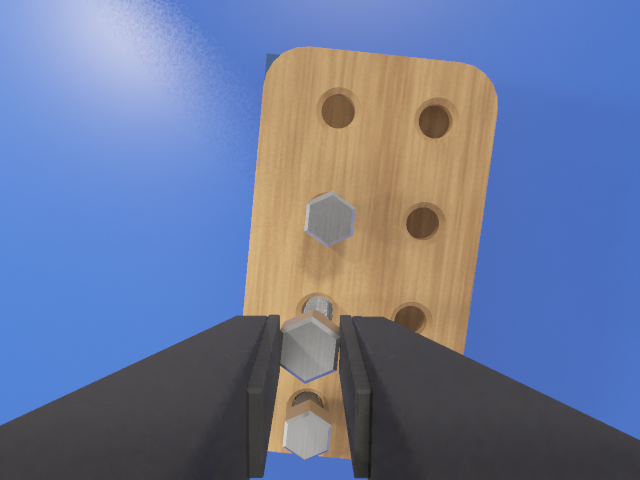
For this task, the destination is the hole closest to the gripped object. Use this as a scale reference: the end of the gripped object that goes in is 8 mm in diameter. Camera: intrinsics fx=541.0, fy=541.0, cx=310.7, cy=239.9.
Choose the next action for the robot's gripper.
Tilt the gripped object's back end 4° right, pivoting on its tip. Shift the gripped object 3.1 mm down in the image. Then push it straight in.
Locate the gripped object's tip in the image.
(318, 309)
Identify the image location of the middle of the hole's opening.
(317, 313)
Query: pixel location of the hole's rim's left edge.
(301, 313)
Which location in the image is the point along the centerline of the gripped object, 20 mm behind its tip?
(314, 327)
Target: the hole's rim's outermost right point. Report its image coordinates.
(333, 313)
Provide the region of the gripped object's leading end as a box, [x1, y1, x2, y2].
[305, 295, 332, 323]
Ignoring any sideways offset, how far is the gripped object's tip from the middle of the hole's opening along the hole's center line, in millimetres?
Unclear when looking along the axis: probably 0 to 13 mm. A look from the side would help.
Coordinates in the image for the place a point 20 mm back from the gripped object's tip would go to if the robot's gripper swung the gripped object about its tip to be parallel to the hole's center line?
(320, 329)
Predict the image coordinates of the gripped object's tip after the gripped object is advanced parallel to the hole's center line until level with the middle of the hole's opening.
(318, 303)
